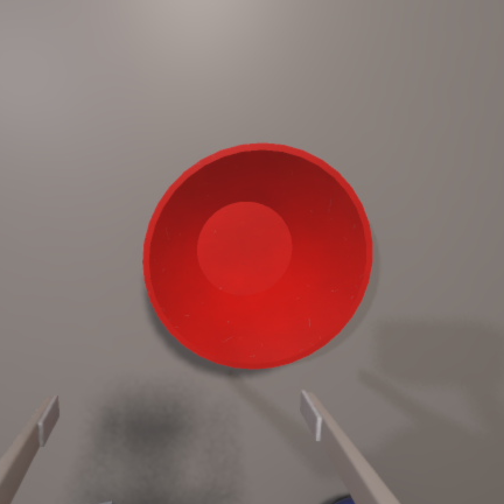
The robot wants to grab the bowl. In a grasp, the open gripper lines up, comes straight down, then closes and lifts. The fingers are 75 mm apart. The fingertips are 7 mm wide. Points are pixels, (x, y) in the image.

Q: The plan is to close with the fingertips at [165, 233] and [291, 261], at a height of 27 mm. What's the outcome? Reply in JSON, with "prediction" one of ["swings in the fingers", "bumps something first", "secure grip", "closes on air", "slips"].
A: {"prediction": "bumps something first"}
